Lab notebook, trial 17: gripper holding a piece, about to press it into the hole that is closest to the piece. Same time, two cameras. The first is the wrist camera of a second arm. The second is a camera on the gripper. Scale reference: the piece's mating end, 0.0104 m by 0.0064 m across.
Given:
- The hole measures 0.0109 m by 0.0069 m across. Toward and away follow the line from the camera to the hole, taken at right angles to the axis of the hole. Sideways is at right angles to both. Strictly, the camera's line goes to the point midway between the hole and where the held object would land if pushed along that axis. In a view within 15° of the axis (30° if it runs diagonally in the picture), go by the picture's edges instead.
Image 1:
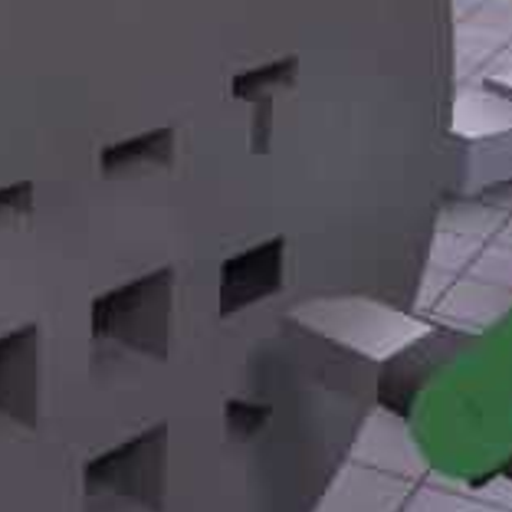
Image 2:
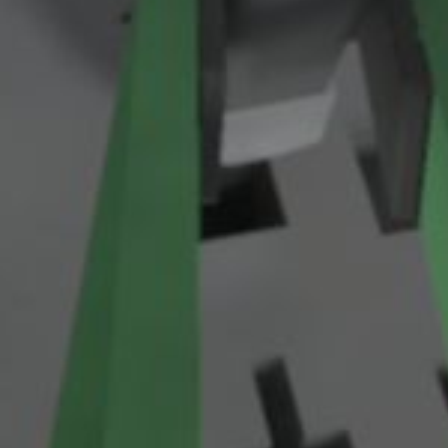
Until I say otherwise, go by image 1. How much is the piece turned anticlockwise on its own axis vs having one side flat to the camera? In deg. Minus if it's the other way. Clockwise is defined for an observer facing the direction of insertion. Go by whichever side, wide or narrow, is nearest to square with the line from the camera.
+35

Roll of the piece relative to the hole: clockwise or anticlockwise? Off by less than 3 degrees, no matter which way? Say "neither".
neither

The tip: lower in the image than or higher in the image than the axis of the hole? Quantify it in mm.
lower, 2.4 mm

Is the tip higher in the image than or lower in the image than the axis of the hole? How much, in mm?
lower, 2.4 mm

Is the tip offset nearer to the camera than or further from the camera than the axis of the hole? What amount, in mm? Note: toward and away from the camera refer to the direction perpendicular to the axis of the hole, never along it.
nearer, 0.8 mm
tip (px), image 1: [295, 317]
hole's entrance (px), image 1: [251, 276]
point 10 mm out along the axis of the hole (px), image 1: [318, 304]
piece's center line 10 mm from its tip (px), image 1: [365, 350]
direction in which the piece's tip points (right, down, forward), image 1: [-0.73, -0.34, 0.59]
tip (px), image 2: [249, 146]
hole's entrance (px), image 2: [223, 199]
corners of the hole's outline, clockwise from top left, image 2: [162, 175], [266, 157], [285, 224], [178, 244]
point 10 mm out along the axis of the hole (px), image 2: [237, 158]
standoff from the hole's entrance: 8.3 mm
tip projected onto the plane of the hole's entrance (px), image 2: [238, 180]
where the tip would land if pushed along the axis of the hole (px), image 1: [240, 293]
